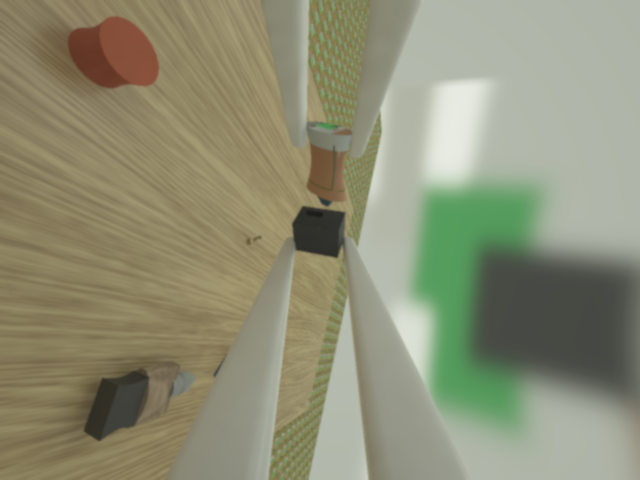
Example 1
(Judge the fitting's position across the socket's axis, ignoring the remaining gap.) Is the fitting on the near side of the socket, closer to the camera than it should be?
Yes

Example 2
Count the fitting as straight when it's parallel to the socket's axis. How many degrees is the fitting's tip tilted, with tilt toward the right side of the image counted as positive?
-2°

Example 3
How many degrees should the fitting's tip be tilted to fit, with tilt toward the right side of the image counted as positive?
2°

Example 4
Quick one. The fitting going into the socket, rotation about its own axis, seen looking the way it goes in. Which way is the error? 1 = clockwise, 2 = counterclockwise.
1

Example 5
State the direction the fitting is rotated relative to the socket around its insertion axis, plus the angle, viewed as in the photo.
clockwise, 27°

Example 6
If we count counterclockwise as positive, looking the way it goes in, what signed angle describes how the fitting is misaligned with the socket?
-27°

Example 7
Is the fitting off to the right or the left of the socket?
It's off to the right.

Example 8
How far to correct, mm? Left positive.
6.1 mm

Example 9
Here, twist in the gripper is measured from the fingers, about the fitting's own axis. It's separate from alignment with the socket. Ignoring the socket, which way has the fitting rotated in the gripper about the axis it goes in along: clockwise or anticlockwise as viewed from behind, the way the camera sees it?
clockwise

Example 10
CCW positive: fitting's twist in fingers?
-27°
